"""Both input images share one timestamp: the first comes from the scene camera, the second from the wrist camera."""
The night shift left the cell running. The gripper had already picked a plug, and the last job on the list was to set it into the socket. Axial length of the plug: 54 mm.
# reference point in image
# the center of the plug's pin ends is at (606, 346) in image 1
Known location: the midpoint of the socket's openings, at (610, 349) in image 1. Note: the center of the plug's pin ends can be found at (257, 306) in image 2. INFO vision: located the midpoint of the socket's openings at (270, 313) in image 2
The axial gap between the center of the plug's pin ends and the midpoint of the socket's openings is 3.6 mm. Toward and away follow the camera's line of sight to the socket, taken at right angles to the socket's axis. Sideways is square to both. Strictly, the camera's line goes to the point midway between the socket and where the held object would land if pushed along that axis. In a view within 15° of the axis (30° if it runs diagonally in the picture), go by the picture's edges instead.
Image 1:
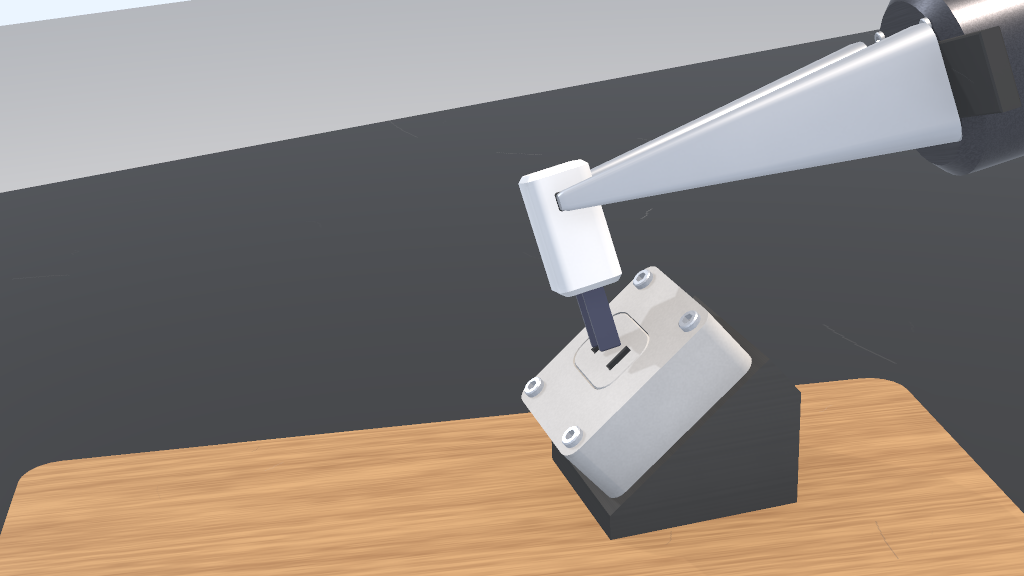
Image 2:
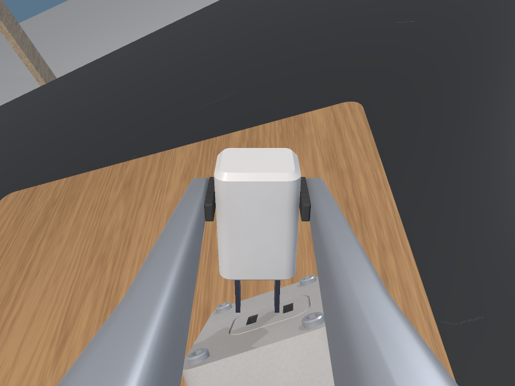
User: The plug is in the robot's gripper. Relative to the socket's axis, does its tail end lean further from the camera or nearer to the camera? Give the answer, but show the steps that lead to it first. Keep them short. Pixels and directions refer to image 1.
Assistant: If it were straight, the plug would be seen about 59° from end-on
It's seen about 81° from end-on
Its tail end leans 81 - 59 = 22° further from the camera, so its tip points nearer to the camera
Answer: Further

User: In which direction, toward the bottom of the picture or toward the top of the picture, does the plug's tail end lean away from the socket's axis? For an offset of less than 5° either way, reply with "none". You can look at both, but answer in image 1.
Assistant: Up

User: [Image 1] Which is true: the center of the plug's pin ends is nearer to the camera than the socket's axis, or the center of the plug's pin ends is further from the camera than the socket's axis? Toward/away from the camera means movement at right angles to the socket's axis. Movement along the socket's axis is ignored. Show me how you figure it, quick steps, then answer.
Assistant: Image 1: tip at (606, 346), socket at (610, 349)
Image 2: tip at (257, 306), socket at (270, 313)
Let g be the gap along the axis, d the offset away from image 1's camera, and s the offset downward in image 1
s ≈ 0.1 mm
In image 1 it looks 1.5 mm out along the axis: 0.86 g + 0.52 d = 1.5
In image 2 it looks -3.1 mm across the axis (right is positive): 0.99 d + 0.14 s = -3.1
Solving: g = 3.6 mm, d = -3.1 mm
Answer: Nearer
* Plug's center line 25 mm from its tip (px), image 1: (580, 264)
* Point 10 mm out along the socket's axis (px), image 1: (589, 329)
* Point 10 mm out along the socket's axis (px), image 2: (260, 285)
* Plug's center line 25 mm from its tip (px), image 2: (257, 245)
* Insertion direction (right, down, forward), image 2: [0.33, 0.94, 0.01]
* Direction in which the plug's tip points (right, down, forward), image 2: [0.00, 0.87, 0.50]
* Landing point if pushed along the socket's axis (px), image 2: (261, 316)
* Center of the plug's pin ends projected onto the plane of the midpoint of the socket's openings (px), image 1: (614, 354)

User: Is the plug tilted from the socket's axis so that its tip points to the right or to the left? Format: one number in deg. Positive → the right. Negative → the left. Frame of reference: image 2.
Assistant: -14

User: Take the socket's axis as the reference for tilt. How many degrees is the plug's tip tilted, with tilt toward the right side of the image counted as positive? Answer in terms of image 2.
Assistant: -14°

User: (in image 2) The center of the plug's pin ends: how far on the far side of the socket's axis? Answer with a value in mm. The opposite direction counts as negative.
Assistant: 0.6

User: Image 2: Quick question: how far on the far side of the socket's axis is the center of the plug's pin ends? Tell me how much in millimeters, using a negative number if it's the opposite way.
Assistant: 0.6
